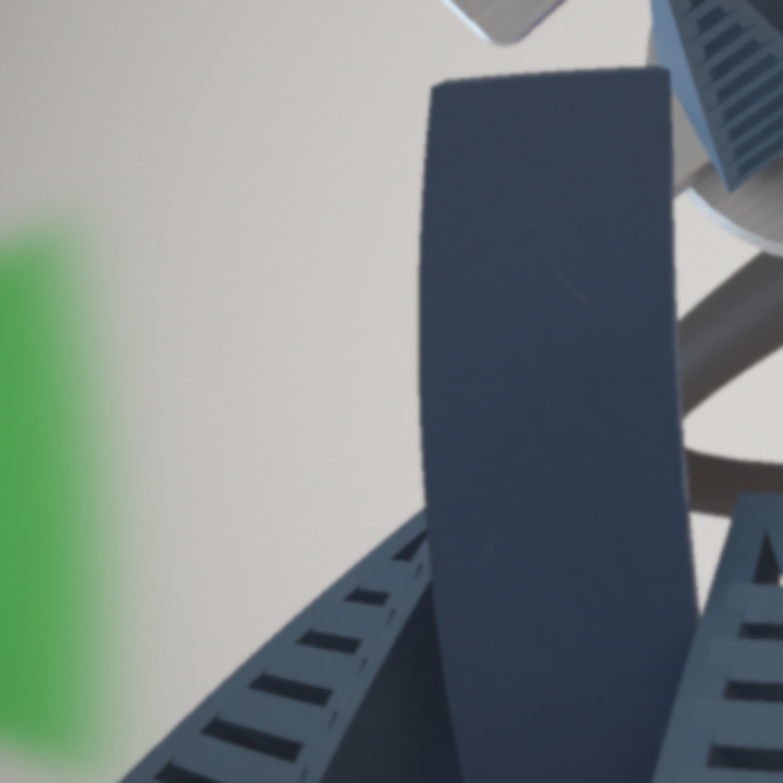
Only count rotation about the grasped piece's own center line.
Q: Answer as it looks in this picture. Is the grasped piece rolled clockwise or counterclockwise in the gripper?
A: clockwise
